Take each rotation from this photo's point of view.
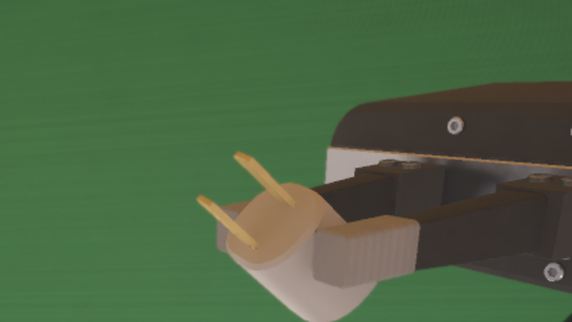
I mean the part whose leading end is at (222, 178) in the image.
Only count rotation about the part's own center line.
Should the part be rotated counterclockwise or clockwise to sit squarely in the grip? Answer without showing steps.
Counterclockwise

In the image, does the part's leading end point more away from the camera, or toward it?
Toward
